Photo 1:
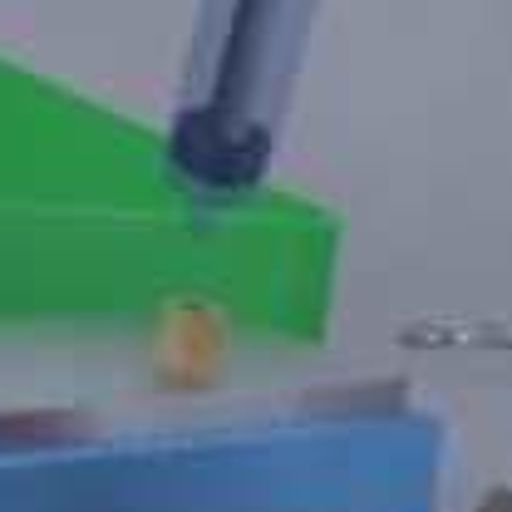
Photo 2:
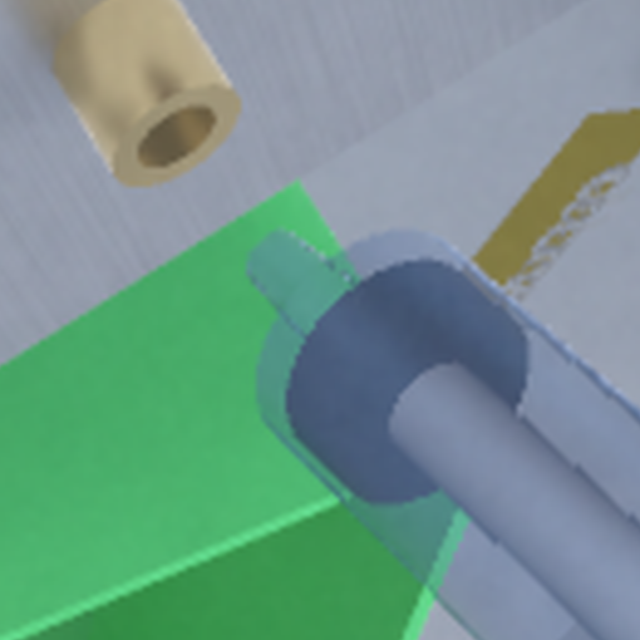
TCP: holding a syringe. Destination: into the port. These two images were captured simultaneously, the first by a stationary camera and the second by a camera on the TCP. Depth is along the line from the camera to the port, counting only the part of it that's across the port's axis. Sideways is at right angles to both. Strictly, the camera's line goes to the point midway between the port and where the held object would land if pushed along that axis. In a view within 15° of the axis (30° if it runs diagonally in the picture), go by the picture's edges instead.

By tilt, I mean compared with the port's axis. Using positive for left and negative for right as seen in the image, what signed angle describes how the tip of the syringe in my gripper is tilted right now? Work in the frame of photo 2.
11°

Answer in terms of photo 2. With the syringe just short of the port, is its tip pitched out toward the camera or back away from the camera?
Back away from the camera

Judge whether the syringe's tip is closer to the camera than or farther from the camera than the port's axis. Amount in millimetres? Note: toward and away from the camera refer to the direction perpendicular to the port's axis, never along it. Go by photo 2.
Farther, 1 mm
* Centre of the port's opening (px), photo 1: (194, 308)
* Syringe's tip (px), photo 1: (195, 236)
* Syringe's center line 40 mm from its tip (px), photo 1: (253, 24)
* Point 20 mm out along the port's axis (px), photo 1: (210, 190)
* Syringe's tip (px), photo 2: (272, 257)
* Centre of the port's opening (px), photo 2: (176, 137)
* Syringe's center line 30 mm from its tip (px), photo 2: (519, 488)
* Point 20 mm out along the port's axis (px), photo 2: (307, 349)
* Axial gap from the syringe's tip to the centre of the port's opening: 12 mm
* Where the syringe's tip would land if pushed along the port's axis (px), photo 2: (194, 131)
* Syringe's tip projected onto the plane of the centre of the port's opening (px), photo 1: (185, 307)

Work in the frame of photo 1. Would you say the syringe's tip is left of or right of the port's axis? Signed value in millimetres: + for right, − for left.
-1

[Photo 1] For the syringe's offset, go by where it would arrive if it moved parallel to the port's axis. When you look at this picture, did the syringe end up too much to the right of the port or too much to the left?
left
